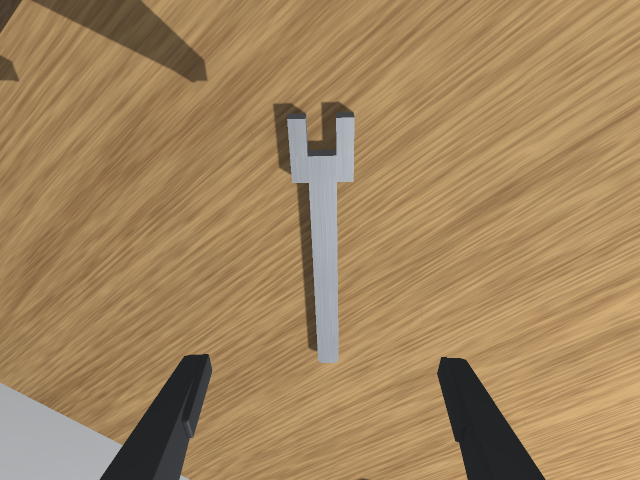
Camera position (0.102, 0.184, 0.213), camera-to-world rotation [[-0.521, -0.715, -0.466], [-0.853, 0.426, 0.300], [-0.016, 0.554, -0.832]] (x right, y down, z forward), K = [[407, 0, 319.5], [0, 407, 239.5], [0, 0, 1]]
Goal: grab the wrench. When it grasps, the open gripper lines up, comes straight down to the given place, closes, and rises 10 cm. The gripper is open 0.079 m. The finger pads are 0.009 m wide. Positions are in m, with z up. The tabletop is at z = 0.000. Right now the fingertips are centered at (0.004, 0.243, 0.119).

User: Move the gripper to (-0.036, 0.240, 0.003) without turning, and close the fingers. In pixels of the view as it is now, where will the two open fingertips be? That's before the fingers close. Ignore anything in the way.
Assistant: (300, 249) and (426, 250)

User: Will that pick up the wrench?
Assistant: Yes

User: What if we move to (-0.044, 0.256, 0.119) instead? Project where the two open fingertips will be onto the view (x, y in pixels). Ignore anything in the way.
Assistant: (263, 439) and (455, 442)

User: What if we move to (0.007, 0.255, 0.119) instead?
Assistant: (180, 368) and (404, 371)

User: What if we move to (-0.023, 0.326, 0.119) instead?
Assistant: (106, 459) and (285, 462)

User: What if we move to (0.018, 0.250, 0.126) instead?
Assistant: (162, 360) and (407, 363)

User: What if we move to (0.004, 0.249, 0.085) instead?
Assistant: (219, 301) and (407, 303)

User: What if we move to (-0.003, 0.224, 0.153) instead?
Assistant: (253, 452) and (543, 457)

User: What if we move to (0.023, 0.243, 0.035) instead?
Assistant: (228, 204) and (386, 206)

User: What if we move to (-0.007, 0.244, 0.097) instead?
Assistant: (240, 334) and (434, 336)
